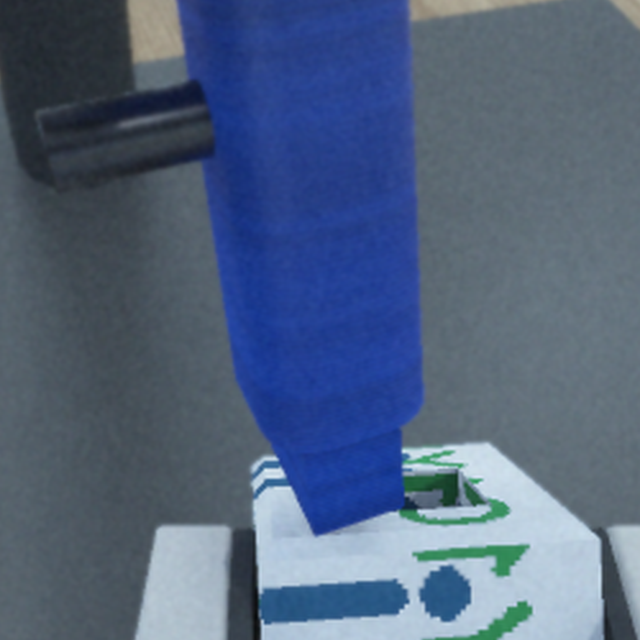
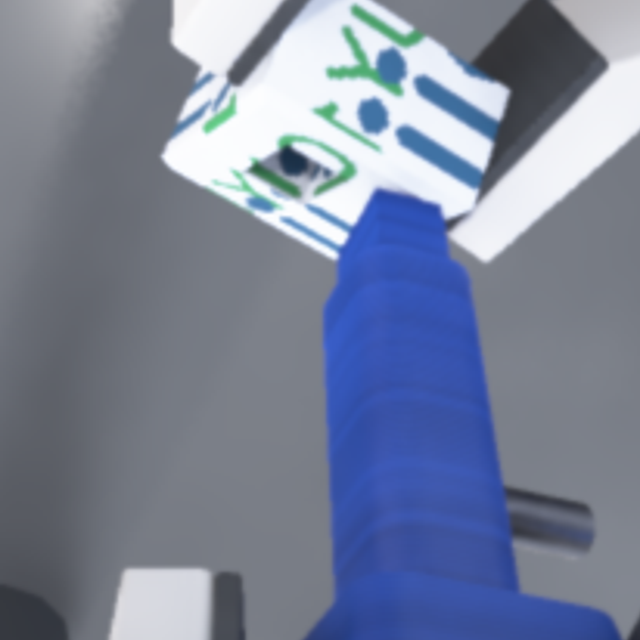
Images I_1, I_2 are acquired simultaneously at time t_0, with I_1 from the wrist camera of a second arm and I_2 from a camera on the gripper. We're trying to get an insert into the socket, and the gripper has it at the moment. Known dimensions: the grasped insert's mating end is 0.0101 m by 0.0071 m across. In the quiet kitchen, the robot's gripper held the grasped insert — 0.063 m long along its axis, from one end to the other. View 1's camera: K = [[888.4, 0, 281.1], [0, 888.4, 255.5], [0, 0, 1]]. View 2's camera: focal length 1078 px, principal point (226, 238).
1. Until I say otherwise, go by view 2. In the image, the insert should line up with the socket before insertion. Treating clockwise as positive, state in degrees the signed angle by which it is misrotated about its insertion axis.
-13°

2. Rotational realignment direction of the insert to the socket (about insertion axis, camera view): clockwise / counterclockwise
clockwise

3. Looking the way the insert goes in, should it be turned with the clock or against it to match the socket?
With it

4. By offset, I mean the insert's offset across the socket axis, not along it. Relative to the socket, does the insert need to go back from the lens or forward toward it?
Back from the lens, 3.2 mm.

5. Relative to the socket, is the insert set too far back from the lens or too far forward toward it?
Too far forward toward the lens, 3.2 mm.

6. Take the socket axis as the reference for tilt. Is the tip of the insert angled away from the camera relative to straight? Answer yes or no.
yes

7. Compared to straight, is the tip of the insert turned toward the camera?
No

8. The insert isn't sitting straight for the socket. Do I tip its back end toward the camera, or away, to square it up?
Away

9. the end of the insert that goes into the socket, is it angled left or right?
left

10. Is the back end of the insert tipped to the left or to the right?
right

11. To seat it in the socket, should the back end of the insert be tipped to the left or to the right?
left

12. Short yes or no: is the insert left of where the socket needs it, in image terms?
No
